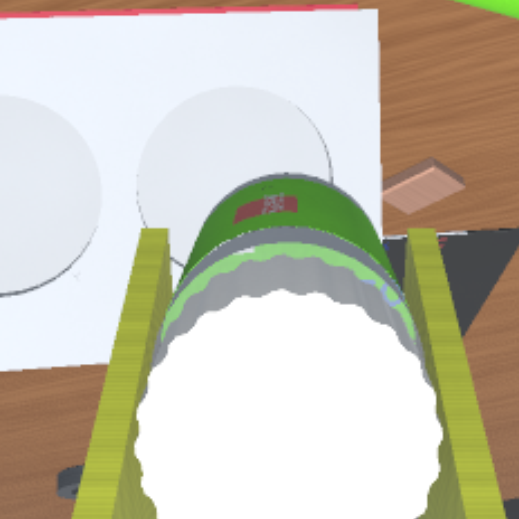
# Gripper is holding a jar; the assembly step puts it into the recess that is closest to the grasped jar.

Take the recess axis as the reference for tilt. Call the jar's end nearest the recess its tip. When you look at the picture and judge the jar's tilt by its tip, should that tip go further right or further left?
The tip should go further left.

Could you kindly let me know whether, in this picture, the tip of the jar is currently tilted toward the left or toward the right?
The tip is tilted toward the right.

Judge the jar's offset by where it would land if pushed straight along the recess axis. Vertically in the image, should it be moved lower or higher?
Higher

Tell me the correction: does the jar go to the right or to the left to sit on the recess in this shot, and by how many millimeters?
To the left, 5.7 millimeters

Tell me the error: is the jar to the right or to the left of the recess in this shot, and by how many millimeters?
To the right, 5.7 millimeters

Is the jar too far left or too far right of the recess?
right
